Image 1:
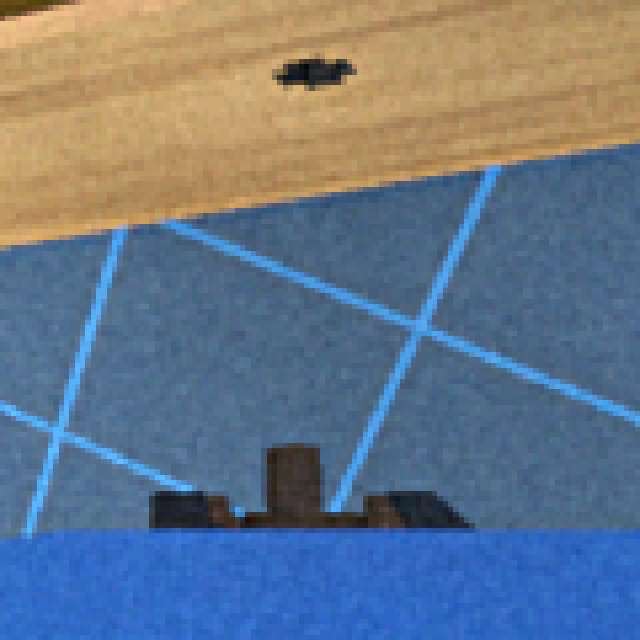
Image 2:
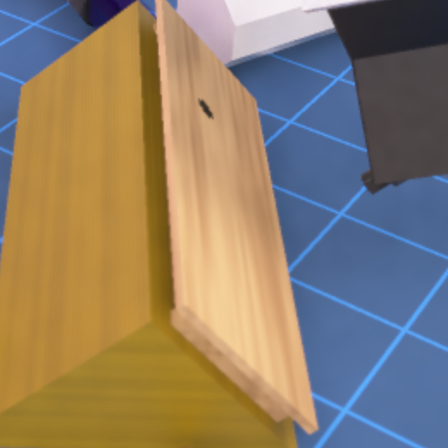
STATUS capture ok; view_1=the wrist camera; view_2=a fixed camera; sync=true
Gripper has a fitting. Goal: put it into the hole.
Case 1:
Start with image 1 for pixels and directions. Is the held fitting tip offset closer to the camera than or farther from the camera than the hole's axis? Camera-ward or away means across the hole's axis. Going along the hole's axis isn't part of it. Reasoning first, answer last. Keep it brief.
Image 1: tip at [292, 448], hole at [314, 73]
Image 2: tip at [366, 184], hole at [205, 108]
Let g be the gap along the axis, d the offset away from image 1's camera, and s the offset to the right in image 1
s ≈ -2.2 mm
In image 1 it looks 26.6 mm out along the axis: 0.93 g + 0.37 d = 26.6
In image 2 it looks 29.0 mm across the axis (down is positive): 0.99 d - 0.13 s = 29.0
Solving: g = 17.1 mm, d = 29.0 mm
So: Farther
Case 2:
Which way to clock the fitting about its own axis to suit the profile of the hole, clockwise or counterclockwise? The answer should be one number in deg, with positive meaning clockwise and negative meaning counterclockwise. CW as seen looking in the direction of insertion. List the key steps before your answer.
Across its tip, its midline runs from [263, 448] to [320, 447]
Matched to the hole, that would run from [265, 450] to [318, 445]
So it's rolled about 22° clockwise
So: -22
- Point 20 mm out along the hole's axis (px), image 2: [291, 50]
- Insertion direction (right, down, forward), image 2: [-0.76, 0.53, 0.38]
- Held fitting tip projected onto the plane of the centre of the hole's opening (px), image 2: [291, 230]
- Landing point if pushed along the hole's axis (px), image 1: [285, 221]
